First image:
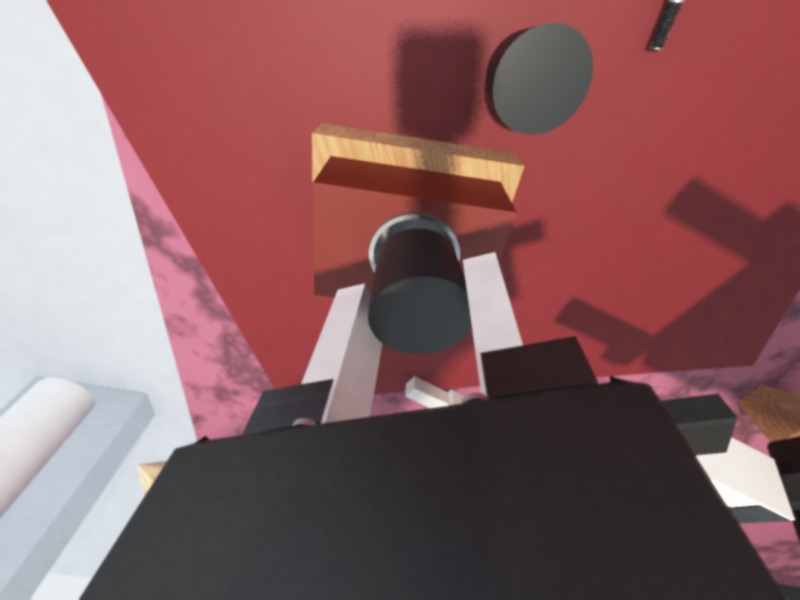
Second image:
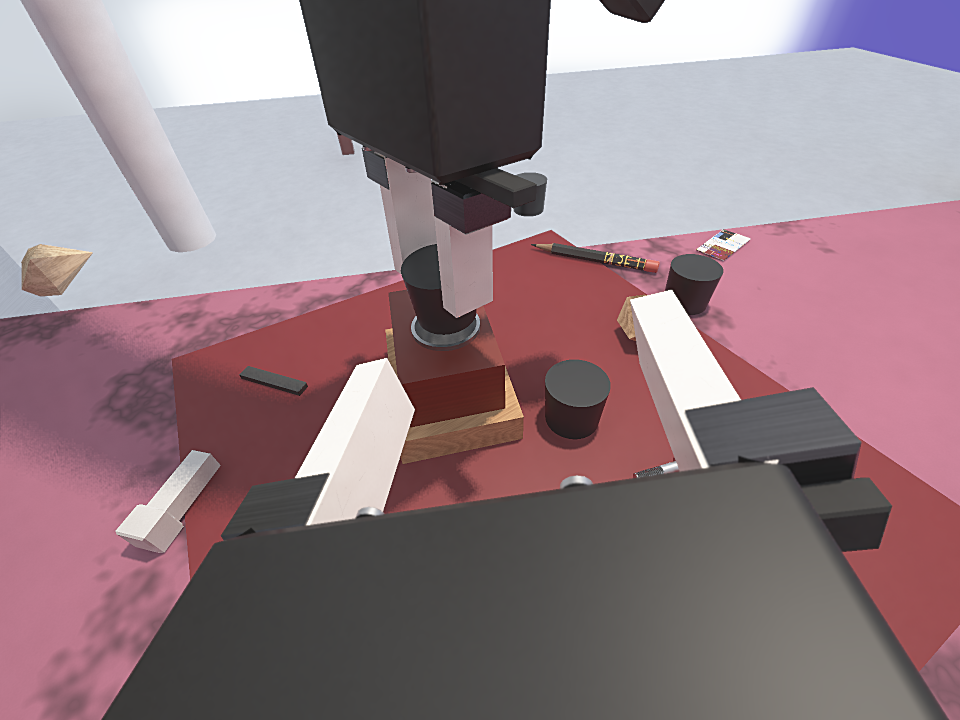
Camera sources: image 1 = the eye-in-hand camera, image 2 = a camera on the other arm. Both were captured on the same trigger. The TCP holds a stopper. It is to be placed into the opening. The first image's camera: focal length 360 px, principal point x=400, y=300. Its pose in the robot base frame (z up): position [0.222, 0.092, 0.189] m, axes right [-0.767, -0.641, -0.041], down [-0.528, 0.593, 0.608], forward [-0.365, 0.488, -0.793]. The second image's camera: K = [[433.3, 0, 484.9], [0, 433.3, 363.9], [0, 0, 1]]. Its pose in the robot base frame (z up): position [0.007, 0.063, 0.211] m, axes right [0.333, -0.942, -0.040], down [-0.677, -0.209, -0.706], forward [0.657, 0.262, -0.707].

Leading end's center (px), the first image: x=416, y=263
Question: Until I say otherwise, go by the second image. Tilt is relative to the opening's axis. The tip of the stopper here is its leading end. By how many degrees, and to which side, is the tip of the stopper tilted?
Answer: 3° to the right
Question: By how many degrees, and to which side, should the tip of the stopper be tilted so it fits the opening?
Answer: 3° to the left
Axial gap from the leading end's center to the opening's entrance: 7.5 mm
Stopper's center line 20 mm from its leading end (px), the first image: x=419, y=296
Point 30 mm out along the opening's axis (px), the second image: x=439, y=277
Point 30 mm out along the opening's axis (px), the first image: x=413, y=300
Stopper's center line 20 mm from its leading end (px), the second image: x=441, y=284
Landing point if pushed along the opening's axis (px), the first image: x=416, y=254
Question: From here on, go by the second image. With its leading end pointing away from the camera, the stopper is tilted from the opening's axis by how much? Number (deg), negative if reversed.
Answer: 4
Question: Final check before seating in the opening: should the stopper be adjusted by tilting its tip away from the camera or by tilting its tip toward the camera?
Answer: It should be adjusted by tilting its tip 4° toward the camera.
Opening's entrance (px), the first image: x=414, y=257
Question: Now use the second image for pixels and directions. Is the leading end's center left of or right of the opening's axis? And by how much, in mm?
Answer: 1.6 mm right
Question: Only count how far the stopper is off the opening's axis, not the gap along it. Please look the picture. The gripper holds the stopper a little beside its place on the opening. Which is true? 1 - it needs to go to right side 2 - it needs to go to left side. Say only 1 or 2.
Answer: 2
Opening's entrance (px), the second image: x=445, y=323
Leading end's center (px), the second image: x=447, y=313
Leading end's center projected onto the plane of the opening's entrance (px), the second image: x=448, y=324
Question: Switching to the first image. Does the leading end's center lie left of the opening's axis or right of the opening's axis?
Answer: Right
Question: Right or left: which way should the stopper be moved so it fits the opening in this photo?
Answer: left
